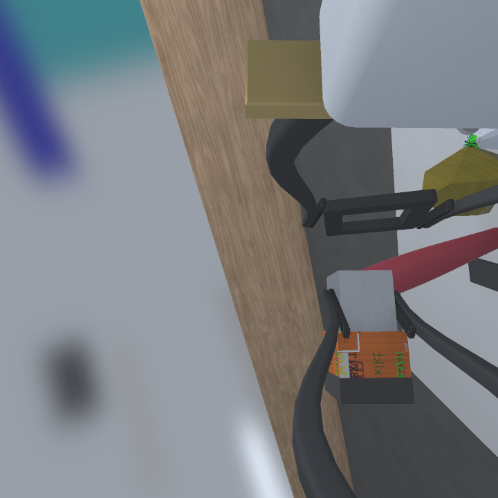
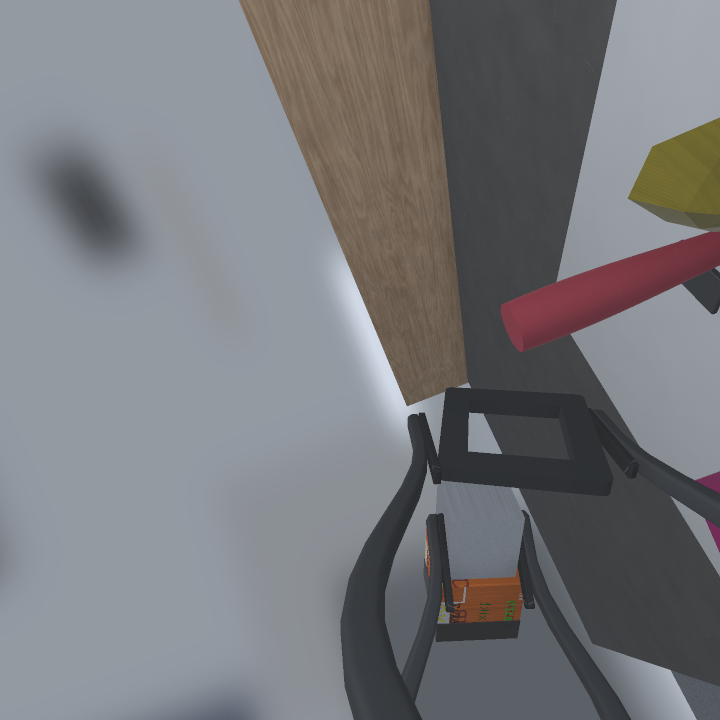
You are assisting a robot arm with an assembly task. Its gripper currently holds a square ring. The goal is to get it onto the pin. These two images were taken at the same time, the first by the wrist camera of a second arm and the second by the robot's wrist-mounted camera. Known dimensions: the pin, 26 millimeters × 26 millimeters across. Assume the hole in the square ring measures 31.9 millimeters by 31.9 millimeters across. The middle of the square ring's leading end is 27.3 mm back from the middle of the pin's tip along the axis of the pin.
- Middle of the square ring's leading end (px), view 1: (373, 221)
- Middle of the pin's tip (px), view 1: (357, 274)
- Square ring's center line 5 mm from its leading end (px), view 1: (372, 212)
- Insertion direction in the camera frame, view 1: [0.00, 0.98, -0.21]
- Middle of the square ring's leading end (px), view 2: (515, 440)
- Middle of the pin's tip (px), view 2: (478, 494)
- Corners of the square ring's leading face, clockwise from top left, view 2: (445, 398), (581, 407), (612, 497), (436, 480)
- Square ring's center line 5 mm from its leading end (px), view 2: (516, 428)
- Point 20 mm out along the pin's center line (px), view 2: (483, 450)
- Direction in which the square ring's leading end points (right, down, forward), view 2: [0.05, 0.90, 0.44]
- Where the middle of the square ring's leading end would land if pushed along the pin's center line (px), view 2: (507, 502)
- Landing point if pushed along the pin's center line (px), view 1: (377, 272)
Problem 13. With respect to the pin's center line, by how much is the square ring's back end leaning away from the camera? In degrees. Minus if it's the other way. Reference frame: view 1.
-0.7
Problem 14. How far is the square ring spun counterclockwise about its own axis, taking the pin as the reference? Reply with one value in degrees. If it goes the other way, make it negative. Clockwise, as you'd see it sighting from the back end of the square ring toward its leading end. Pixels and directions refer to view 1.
-14.0
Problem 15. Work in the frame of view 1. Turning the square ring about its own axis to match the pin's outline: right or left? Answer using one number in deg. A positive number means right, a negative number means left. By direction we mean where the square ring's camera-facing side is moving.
+14.0
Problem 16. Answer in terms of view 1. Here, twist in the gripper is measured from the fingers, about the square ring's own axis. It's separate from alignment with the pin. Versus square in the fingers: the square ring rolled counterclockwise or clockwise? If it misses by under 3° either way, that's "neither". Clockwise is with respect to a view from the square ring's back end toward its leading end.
Clockwise
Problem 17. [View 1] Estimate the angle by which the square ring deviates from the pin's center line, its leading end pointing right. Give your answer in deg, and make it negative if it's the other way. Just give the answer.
+1.5
